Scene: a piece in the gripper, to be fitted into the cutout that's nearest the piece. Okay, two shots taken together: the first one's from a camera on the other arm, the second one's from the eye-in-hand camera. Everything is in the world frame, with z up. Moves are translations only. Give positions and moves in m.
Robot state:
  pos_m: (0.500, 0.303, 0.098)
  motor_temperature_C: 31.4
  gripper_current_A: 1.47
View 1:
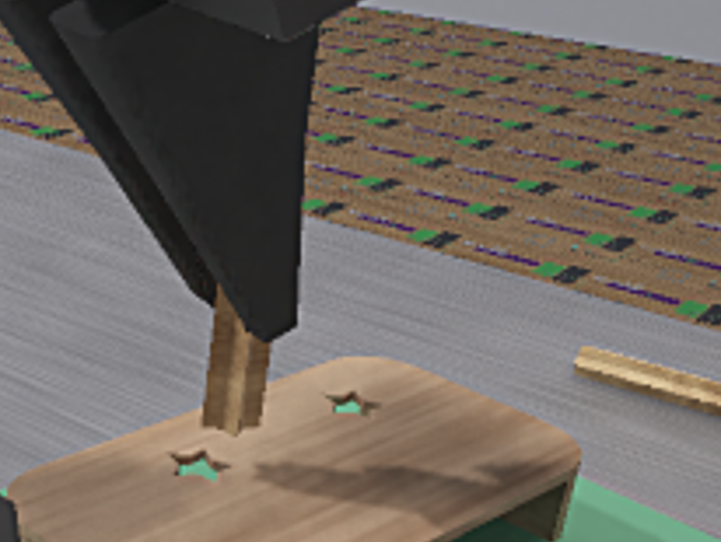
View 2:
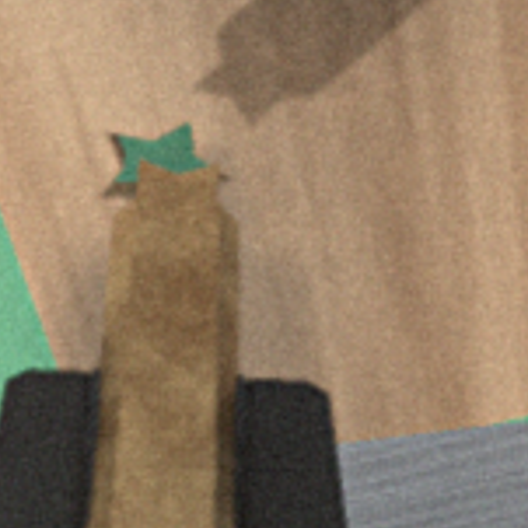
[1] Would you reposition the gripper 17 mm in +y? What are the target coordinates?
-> (0.500, 0.320, 0.098)
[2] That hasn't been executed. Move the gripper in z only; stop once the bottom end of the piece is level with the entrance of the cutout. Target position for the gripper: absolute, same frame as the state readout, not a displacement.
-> (0.500, 0.303, 0.090)
